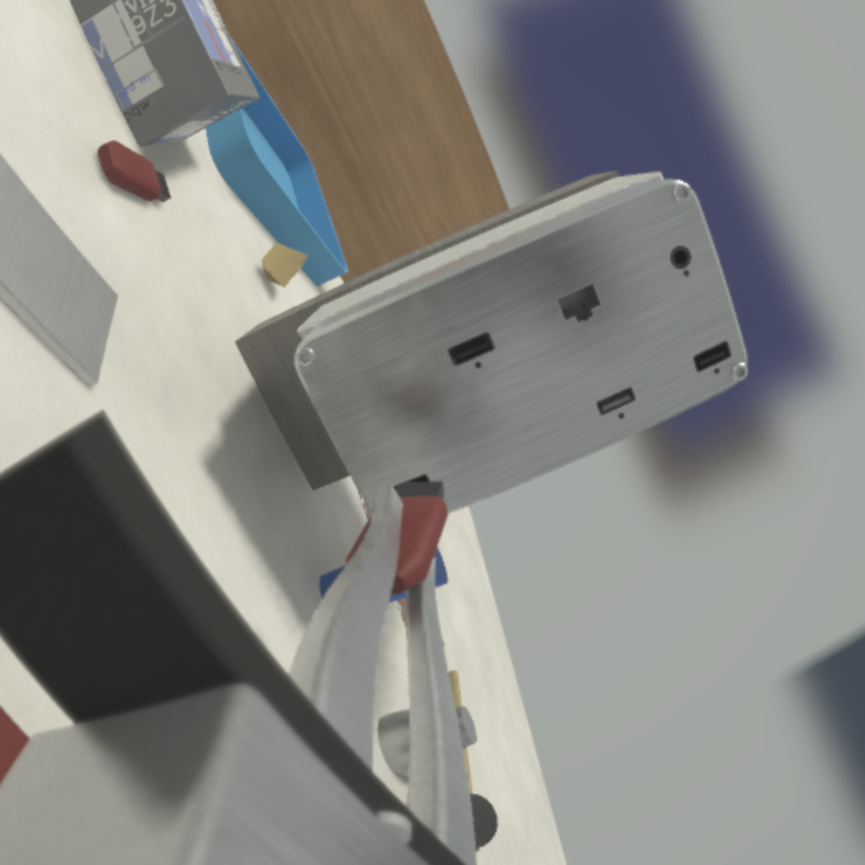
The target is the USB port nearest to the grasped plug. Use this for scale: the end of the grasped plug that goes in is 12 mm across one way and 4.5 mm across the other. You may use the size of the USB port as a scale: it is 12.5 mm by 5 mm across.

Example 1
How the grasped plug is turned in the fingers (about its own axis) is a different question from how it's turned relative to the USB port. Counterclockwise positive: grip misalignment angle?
-19°

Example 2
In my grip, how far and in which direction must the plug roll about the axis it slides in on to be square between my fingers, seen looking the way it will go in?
19° counterclockwise

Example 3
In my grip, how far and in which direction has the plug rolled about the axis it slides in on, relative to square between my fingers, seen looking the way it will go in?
19° clockwise

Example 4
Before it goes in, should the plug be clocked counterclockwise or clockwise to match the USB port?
counterclockwise

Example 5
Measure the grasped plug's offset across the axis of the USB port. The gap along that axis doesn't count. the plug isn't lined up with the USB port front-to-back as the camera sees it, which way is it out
forward, toward the camera

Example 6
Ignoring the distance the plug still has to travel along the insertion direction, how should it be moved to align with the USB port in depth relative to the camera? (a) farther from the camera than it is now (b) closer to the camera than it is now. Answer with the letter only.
a

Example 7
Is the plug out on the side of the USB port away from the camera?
No

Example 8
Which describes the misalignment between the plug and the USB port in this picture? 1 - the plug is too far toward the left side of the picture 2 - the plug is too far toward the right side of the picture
2

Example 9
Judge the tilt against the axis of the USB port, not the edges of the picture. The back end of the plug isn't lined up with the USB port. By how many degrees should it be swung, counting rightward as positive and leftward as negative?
+11°

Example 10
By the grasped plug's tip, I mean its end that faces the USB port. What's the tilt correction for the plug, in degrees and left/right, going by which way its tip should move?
11° left

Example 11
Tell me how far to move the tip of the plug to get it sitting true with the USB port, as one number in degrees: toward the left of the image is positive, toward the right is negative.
11°
